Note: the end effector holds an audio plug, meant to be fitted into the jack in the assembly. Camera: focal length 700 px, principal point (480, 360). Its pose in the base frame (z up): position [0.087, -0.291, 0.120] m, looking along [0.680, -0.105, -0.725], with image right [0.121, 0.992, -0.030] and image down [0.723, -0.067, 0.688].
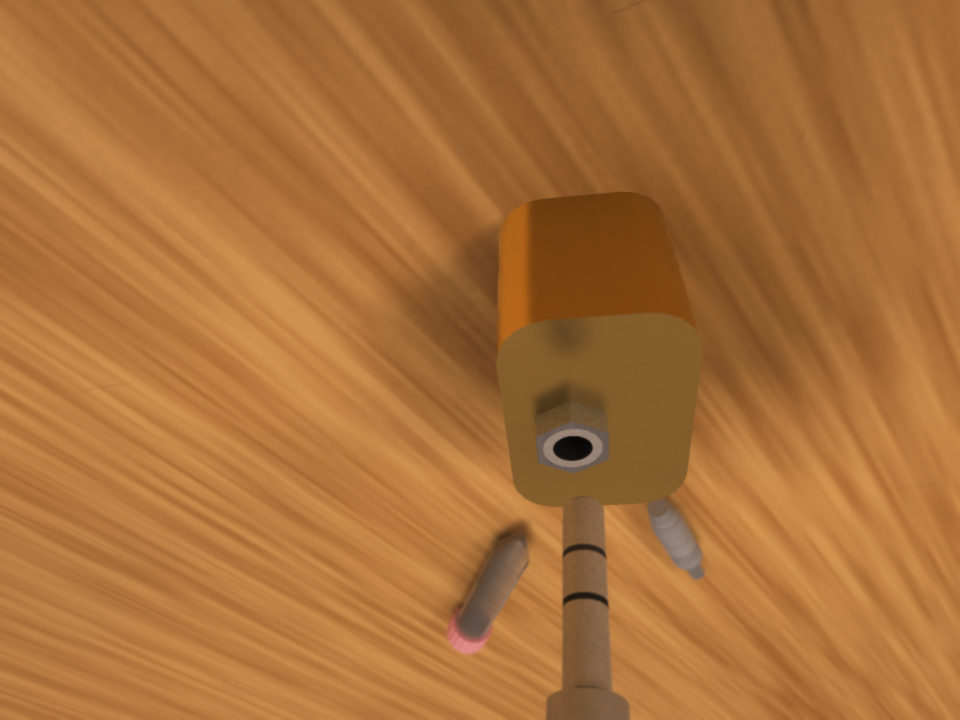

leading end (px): (583, 504)
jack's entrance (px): (572, 448)
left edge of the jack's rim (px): (552, 449)
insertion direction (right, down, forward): [0.03, -0.69, 0.73]
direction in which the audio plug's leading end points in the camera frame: [0.09, -0.69, 0.72]
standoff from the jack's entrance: 15 mm
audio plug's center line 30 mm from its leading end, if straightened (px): (601, 705)
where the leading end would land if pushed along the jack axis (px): (576, 432)
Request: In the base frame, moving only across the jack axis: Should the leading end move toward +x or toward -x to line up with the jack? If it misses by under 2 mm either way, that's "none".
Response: +x
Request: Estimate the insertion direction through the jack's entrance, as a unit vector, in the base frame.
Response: [0.00, 0.00, -1.00]
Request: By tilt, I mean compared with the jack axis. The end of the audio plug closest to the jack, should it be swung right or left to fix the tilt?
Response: It should be swung left.
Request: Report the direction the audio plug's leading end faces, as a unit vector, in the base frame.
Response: [0.01, 0.06, -1.00]
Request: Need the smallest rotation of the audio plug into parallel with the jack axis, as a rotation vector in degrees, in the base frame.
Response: [-3, 0, 0]
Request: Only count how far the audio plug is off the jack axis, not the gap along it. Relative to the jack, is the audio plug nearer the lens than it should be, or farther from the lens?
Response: Nearer
